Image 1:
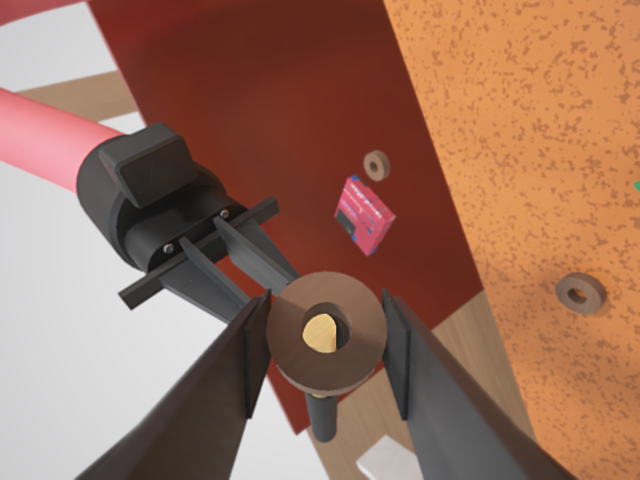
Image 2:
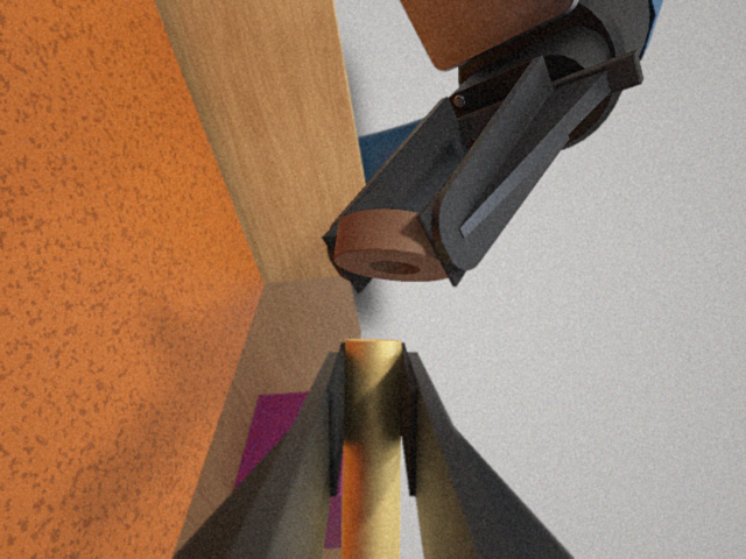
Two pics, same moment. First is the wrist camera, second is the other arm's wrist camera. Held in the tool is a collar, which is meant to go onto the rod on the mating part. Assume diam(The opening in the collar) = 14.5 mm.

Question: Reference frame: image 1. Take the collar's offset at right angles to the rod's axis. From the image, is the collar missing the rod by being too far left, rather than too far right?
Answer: No

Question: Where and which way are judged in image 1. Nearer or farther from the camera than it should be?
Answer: nearer

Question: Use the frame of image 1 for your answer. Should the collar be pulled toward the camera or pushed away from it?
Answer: pushed

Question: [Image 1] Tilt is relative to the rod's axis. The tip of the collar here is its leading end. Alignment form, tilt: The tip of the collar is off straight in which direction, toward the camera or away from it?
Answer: The tip is off straight by 8.7° away from the camera.
